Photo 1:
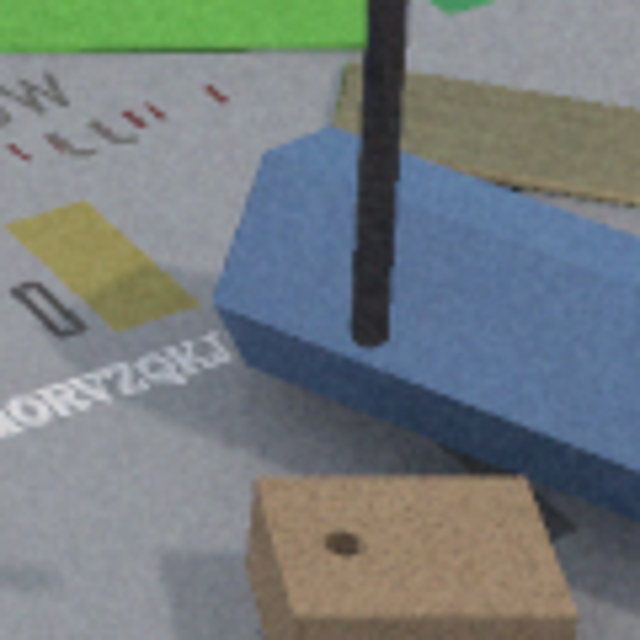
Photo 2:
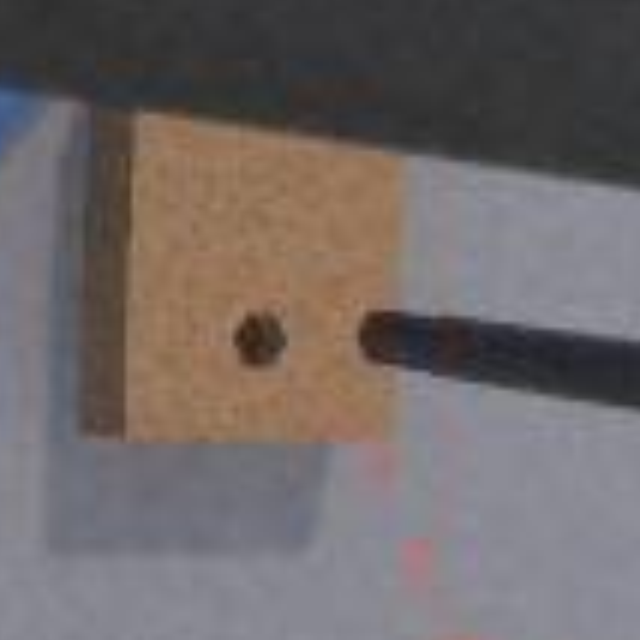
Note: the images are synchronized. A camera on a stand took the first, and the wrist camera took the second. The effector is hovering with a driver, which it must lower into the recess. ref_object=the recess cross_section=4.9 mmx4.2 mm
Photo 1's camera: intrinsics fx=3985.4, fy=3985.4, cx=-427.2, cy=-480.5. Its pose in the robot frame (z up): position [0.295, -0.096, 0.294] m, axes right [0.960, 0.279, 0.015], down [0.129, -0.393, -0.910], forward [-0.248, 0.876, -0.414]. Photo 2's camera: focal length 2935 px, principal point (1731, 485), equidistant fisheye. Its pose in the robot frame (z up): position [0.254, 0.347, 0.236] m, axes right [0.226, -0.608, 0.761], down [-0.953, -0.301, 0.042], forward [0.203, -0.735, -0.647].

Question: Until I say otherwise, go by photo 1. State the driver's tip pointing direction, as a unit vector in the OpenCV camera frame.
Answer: [0.05, 0.89, 0.46]
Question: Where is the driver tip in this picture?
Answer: (369, 338)
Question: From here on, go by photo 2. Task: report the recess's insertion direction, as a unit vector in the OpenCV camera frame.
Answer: [-0.76, -0.04, 0.65]
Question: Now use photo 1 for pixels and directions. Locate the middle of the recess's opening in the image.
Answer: (343, 543)
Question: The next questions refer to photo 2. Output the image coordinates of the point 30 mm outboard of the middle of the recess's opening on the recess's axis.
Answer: (408, 341)
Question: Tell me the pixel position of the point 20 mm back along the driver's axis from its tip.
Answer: (509, 356)
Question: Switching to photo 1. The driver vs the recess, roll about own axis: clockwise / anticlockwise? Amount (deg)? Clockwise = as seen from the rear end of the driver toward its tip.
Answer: Unclear from this view: probably between 16 deg clockwise and 12 deg anticlockwise. I'd look again from closer, or from another side.
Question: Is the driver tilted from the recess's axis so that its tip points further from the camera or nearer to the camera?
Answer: further
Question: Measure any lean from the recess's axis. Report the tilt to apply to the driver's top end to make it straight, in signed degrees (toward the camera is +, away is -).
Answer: -4°
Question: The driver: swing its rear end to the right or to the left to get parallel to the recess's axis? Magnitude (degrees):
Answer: 3 deg right
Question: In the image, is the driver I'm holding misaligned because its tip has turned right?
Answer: Yes
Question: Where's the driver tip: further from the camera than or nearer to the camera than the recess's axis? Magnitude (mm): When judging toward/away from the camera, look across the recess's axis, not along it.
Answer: 1 mm further
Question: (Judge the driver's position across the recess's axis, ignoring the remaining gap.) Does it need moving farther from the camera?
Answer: No.
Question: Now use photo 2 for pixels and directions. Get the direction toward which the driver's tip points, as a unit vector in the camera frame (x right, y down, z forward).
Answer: [-0.79, -0.11, 0.61]
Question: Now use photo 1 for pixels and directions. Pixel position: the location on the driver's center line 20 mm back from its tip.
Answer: (377, 187)
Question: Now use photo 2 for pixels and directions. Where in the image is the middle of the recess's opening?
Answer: (260, 340)
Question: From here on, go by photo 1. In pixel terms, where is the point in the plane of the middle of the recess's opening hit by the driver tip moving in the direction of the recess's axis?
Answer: (345, 538)
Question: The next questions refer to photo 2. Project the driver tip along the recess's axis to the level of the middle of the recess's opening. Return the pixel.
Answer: (250, 336)
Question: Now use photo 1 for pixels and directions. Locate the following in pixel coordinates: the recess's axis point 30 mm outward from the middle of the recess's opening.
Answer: (370, 317)
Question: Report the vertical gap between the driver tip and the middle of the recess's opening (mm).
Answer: 27
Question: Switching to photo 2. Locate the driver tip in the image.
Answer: (379, 336)
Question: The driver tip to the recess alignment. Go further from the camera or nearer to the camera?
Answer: further
